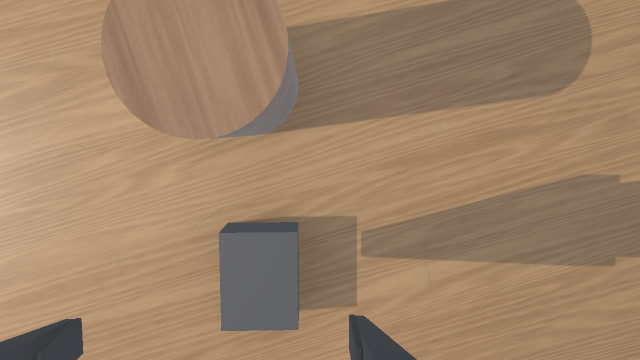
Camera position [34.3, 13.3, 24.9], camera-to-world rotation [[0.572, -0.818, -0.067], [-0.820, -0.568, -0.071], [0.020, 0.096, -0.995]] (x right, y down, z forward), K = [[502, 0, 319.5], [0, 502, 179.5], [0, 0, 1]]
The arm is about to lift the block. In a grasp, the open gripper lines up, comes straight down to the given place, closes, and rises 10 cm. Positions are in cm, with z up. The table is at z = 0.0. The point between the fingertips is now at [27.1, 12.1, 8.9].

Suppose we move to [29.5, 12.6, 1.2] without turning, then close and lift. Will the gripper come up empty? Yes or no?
No
